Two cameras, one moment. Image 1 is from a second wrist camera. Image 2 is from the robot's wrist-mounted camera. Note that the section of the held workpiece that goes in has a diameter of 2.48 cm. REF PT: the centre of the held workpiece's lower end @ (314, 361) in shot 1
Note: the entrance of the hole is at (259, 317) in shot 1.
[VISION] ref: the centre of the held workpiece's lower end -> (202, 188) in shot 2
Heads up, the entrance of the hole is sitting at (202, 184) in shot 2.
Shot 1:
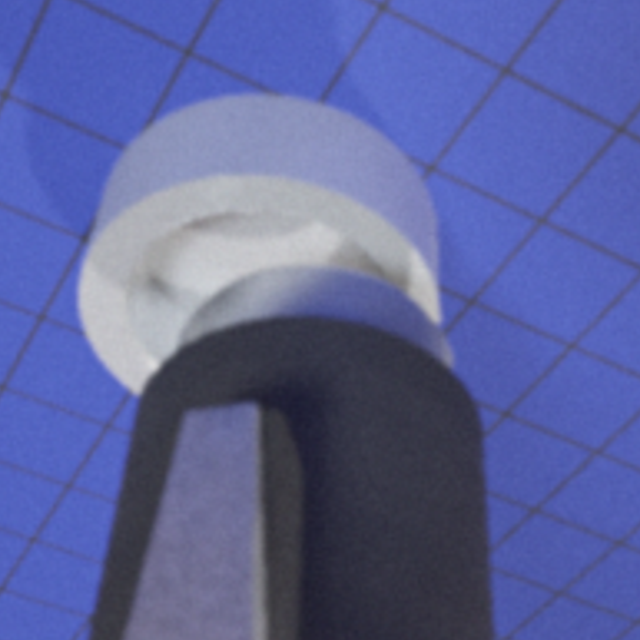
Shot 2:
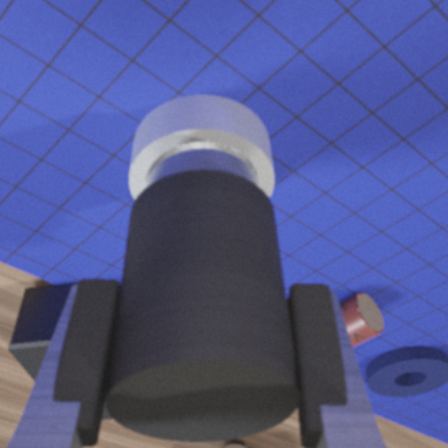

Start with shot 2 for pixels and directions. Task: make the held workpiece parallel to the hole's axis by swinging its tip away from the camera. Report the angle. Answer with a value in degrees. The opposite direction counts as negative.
0
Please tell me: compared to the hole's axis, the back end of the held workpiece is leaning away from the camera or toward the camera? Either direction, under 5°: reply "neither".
neither
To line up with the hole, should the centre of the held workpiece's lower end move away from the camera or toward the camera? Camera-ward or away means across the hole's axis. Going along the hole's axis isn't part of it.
Away
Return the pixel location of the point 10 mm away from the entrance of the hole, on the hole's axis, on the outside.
(202, 217)
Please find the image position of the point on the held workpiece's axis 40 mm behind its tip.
(203, 367)
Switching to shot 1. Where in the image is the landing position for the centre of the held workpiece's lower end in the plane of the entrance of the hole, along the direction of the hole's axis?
(318, 310)
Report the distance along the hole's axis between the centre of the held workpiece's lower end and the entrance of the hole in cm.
0.67 cm
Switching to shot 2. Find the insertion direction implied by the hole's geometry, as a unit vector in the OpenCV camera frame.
[-0.04, -0.67, 0.74]
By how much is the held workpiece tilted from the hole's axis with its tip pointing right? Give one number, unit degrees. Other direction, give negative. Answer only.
0
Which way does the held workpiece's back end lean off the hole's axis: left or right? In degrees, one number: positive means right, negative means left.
0
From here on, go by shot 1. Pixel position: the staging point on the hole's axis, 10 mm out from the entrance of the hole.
(249, 395)
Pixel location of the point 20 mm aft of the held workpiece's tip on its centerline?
(300, 545)
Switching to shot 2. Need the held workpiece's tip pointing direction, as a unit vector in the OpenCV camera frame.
[-0.04, -0.67, 0.74]
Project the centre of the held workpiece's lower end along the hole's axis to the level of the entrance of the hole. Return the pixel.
(202, 166)
